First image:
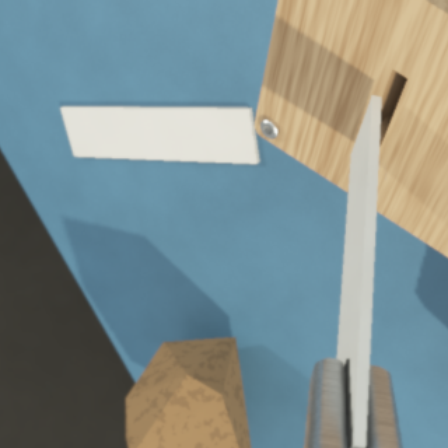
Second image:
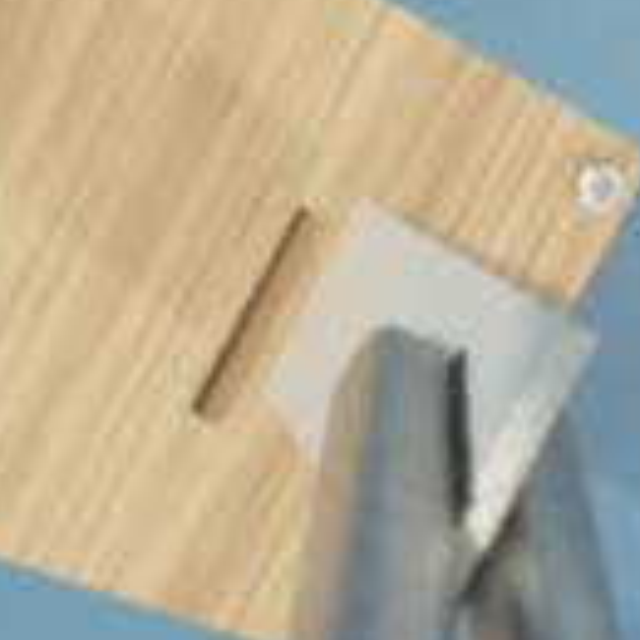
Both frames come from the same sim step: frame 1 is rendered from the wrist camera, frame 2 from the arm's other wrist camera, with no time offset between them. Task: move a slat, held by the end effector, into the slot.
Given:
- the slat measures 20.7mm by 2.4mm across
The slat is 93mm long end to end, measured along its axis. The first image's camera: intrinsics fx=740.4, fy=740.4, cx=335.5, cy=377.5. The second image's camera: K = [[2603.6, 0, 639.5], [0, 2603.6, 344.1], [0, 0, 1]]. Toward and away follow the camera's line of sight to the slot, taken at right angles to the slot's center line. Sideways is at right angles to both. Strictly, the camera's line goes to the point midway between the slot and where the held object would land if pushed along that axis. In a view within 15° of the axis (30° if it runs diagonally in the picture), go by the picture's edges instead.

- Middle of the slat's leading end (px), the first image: [365, 126]
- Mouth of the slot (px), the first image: [386, 109]
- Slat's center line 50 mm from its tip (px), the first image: [356, 286]
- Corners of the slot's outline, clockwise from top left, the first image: [392, 69], [407, 78], [380, 146], [366, 138]
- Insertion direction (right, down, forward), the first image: [0.50, -0.69, 0.51]
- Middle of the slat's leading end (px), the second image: [321, 295]
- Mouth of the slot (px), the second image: [259, 315]
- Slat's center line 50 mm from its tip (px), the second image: [399, 372]
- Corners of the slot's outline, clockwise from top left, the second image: [298, 204], [331, 221], [222, 425], [187, 411]
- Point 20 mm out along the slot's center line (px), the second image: [367, 389]
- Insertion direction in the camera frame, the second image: [-0.60, -0.35, 0.72]
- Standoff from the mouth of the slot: 4.0 mm
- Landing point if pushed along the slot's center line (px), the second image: [301, 282]
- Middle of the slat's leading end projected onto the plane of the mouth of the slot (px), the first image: [373, 118]
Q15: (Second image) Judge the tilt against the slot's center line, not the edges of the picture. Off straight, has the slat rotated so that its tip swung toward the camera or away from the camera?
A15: Away from the camera
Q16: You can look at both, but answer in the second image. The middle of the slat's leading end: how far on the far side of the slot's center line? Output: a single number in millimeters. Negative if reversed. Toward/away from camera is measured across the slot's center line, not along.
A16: 1.8
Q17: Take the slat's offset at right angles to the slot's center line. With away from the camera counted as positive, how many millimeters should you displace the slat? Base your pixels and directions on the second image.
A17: -1.8 mm
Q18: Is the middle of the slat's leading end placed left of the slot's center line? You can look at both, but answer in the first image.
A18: Yes
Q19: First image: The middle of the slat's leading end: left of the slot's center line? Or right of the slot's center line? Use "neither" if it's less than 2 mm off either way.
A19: neither
